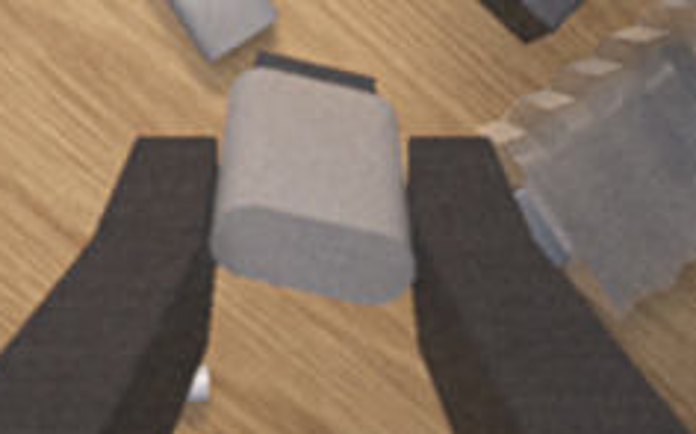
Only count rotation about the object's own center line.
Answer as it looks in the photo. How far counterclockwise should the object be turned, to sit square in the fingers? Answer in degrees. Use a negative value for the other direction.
+15
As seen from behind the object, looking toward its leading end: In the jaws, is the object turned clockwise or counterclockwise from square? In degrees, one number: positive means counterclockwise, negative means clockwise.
-15
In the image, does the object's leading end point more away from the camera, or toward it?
away
